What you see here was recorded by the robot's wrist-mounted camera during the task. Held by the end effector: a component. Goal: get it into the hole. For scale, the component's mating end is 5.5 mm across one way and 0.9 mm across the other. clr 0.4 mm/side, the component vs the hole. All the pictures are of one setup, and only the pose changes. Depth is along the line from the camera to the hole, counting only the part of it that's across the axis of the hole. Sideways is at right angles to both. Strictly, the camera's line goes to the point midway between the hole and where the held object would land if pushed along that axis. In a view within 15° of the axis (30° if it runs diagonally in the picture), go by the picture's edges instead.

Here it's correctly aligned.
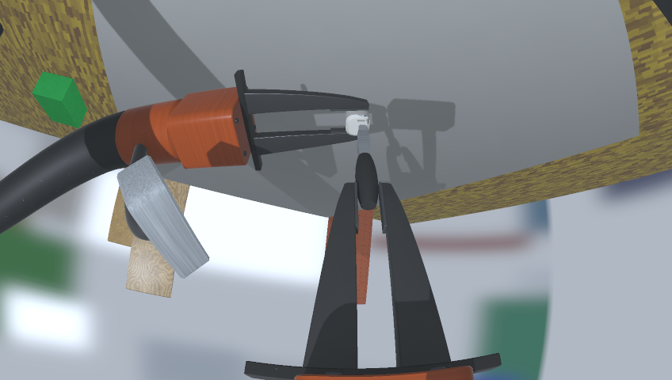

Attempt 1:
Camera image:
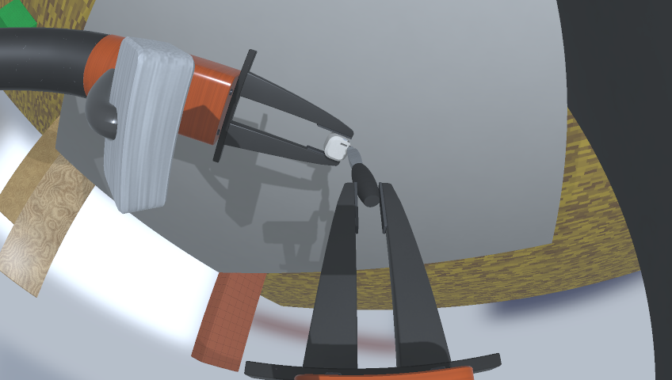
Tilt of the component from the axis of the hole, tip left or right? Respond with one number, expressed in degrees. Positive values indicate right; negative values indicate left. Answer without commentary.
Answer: 1
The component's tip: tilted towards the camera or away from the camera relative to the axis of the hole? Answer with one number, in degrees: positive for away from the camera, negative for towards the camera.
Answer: 0
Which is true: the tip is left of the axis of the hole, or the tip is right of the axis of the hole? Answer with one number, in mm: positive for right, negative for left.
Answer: 4
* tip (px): (349, 146)
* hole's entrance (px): (343, 144)
